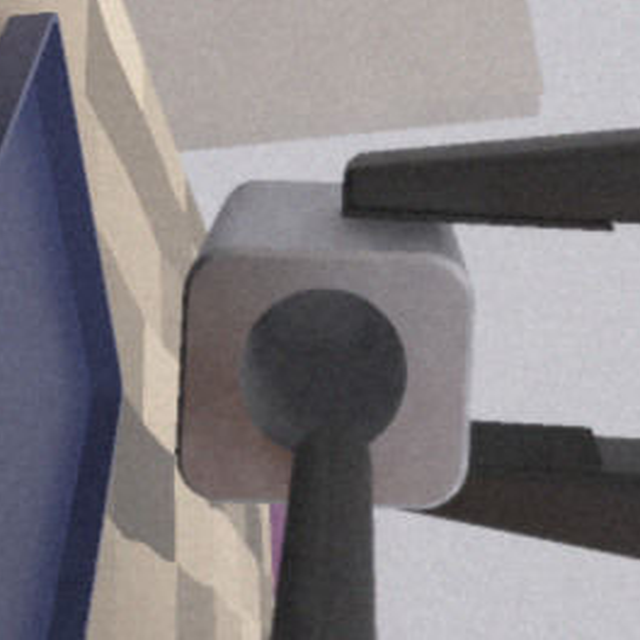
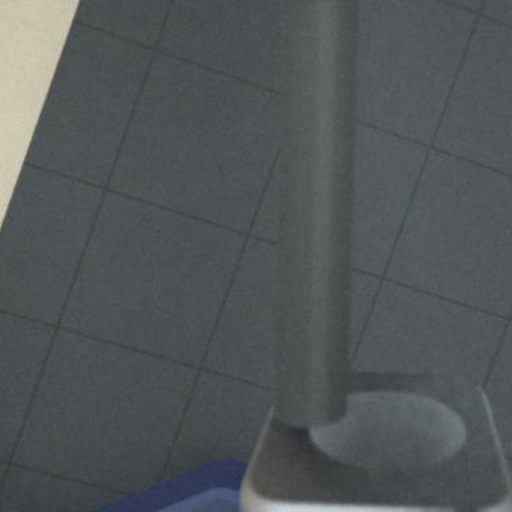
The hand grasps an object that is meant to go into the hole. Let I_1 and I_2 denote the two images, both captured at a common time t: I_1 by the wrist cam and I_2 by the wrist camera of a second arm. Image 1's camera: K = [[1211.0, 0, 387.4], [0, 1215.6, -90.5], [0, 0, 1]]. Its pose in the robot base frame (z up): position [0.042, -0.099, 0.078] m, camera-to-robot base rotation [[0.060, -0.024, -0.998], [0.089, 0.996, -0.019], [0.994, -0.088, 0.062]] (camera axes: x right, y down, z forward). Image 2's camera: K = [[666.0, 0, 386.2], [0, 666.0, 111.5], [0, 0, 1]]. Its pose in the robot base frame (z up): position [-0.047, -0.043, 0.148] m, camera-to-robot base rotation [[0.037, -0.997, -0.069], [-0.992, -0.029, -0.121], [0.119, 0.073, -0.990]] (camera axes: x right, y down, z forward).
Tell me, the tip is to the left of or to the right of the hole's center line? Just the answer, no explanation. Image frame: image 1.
right

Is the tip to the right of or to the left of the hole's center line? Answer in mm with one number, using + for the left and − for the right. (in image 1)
-1.6

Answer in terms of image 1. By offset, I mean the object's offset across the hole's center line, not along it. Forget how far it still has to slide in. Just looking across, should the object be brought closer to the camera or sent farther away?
closer
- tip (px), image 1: (332, 466)
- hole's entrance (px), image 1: (323, 372)
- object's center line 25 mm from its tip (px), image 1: (325, 598)
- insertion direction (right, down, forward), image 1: [-0.02, 0.02, 1.00]
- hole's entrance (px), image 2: (387, 426)
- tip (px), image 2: (310, 409)
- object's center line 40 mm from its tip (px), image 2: (320, 53)
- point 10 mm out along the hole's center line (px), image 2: (390, 340)
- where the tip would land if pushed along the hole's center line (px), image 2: (309, 429)
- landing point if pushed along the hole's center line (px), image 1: (332, 456)
